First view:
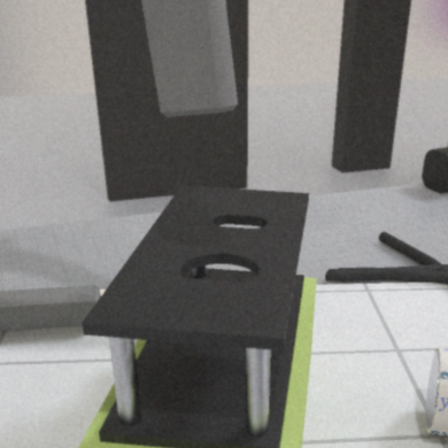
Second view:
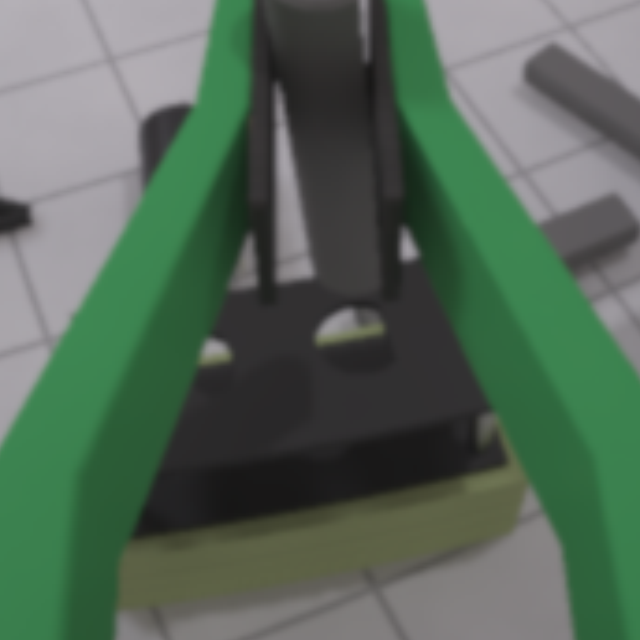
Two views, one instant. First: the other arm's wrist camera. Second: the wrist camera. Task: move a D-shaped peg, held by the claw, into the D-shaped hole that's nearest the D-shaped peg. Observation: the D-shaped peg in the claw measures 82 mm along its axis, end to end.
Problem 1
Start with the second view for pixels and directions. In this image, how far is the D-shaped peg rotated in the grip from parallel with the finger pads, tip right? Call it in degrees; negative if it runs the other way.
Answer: 3

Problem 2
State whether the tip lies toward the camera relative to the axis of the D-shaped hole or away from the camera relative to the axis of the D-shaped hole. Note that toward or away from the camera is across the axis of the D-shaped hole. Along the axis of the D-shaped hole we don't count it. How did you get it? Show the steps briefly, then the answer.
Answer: The second view: tip at [354, 258], D-shaped hole at [360, 337]
The first view: tip at [200, 112], D-shaped hole at [220, 269]
Let g be the gap along the axis, d the offset away from the second view's camera, and s the offset to the right in the second view
s ≈ -1.7 mm
In the second view it looks 14.3 mm out along the axis: 0.54 g + 0.84 d + 0.01 s = 14.3
In the first view it looks 32.1 mm out along the axis: 0.9 g - 0.19 d - 0.38 s = 32.1
Solving: g = 33.9 mm, d = -4.8 mm
Final answer: Toward

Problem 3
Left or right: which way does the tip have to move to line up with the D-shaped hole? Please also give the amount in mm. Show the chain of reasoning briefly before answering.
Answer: Tip at [354, 258], D-shaped hole at [360, 337]
Gap along the axis ≈ 33.8 mm
Pushed straight in, it lands at [351, 356]
Its miss has a component of 8.4 px left
Scale that way ≈ 4.98 px/mm
Offset = 8.4 / 4.98 = 1.7 mm
Final answer: 1.7 mm right

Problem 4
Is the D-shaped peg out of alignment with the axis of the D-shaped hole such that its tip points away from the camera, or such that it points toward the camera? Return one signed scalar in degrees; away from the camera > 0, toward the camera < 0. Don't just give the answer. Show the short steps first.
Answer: Tip at [354, 258]
50 mm back along its center line: [336, 101]
If it were straight, that would be at [360, 58]
The difference has a component of 40.0 px toward the camera
At about 4.79 px/mm, that's 40.0 / 4.79 = 8.4 mm
Its top leans asin(8.4 / 50) = 10° that way, so its tip points away from the camera
Final answer: 10

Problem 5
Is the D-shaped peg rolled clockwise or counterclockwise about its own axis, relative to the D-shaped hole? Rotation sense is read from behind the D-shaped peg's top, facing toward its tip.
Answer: Clockwise

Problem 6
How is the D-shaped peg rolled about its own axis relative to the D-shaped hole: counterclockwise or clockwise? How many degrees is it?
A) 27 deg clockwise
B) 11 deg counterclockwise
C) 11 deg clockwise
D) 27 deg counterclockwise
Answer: C
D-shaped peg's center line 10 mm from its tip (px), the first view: [192, 59]
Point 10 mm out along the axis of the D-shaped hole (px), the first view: [219, 228]
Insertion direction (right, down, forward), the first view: [-0.03, 0.85, 0.53]
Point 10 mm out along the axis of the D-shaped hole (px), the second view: [361, 310]
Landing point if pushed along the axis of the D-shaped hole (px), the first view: [204, 263]

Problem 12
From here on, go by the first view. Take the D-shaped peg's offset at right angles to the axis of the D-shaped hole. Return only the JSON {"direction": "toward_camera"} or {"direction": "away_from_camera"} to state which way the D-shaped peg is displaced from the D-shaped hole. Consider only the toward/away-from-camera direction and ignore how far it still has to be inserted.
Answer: {"direction": "away_from_camera"}

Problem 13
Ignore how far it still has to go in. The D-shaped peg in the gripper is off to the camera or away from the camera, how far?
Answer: Away from the camera, 3.7 mm.
